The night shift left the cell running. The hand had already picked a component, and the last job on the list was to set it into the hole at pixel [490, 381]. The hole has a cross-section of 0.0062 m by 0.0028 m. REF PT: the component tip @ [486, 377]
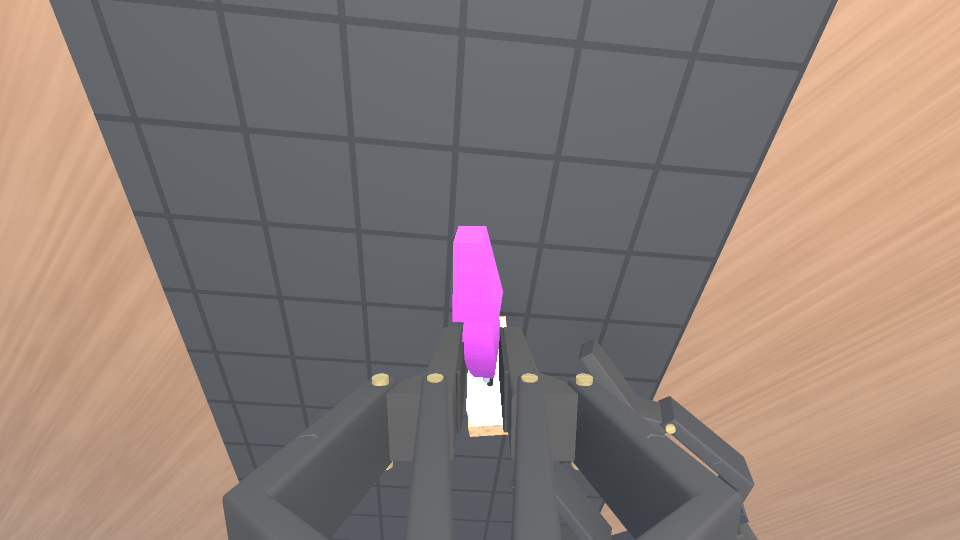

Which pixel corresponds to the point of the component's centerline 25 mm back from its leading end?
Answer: [482, 335]
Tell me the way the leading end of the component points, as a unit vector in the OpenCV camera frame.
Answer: [0.08, 0.76, 0.65]
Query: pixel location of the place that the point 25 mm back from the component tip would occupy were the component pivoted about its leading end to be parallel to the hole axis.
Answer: [480, 331]
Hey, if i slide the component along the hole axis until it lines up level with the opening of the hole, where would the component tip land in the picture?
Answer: [490, 402]
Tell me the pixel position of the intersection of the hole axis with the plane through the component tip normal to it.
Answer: [486, 356]
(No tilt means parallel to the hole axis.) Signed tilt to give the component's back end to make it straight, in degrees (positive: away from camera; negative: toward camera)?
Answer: +6°
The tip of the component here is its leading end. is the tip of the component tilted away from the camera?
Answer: yes
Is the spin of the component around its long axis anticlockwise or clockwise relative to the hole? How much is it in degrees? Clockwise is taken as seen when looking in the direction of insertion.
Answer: Clockwise, 8 degrees
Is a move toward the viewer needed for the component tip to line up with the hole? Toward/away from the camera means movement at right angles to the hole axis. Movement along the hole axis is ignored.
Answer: No
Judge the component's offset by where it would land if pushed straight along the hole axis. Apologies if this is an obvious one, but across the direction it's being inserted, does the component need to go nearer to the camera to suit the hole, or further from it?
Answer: further
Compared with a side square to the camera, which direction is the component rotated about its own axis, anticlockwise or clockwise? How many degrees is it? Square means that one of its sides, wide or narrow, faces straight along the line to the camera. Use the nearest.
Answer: Clockwise, 13 degrees
